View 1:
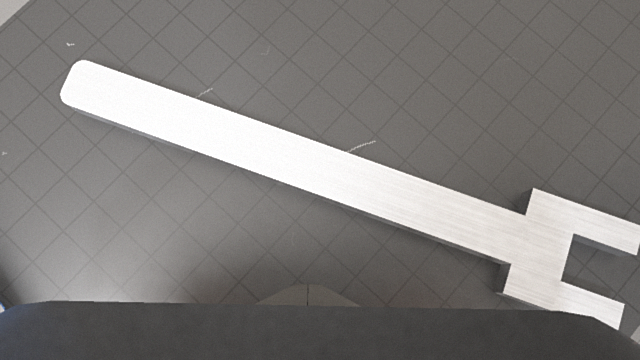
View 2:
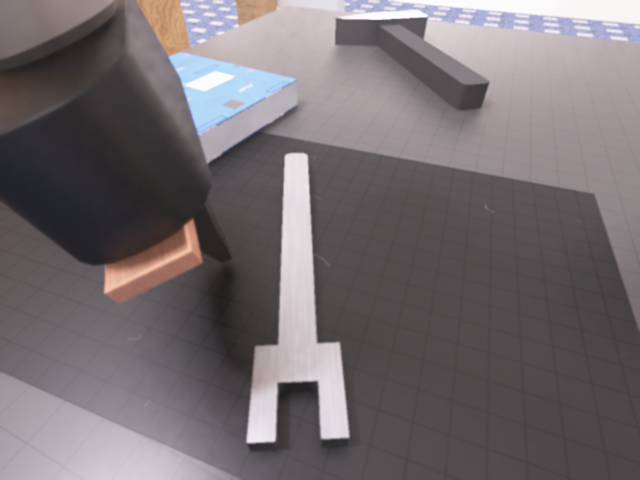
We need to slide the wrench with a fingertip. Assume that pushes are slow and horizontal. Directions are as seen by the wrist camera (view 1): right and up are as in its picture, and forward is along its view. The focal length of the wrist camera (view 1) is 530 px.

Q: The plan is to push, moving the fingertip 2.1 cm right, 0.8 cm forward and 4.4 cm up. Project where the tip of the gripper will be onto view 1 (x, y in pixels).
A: (377, 143)

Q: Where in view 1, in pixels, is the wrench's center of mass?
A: (367, 188)

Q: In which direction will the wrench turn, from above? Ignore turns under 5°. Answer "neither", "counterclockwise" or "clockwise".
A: clockwise
